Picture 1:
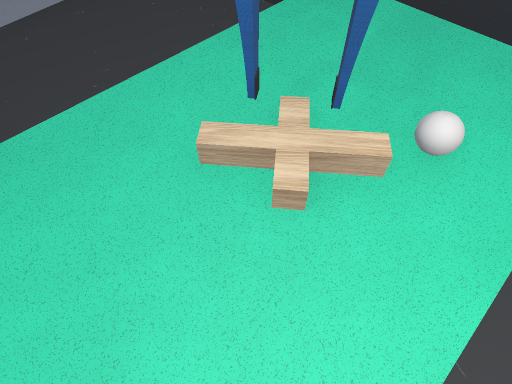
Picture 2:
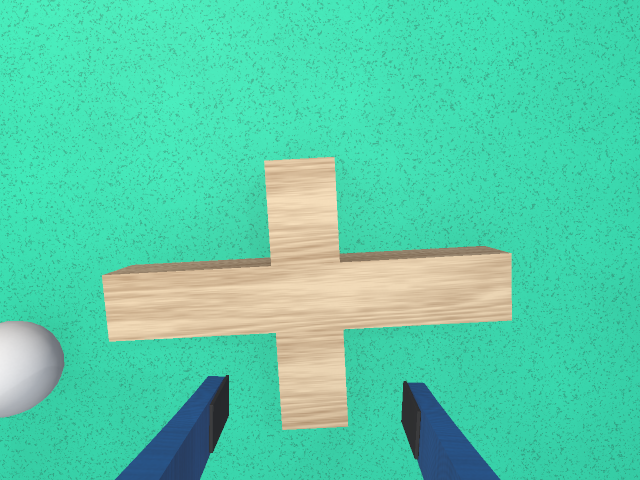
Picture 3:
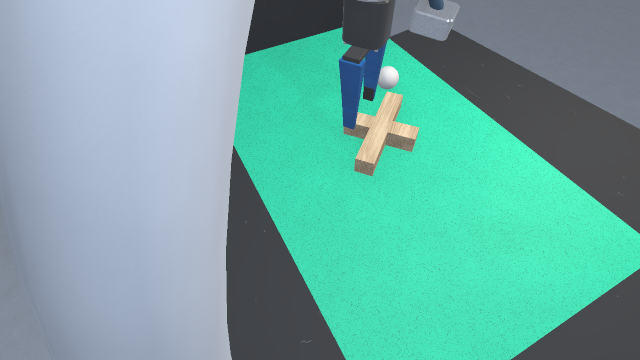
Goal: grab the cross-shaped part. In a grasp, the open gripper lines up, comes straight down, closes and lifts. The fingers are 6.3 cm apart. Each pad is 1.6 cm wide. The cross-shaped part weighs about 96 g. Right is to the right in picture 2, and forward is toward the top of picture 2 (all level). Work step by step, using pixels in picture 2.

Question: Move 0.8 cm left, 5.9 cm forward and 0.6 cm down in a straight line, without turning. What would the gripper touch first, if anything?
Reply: Path of the gripper's tip: (315, 398) to (293, 234)
Height above the table: 3.8 cm to 3.2 cm
Nothing is in the way.
Answer: Nothing
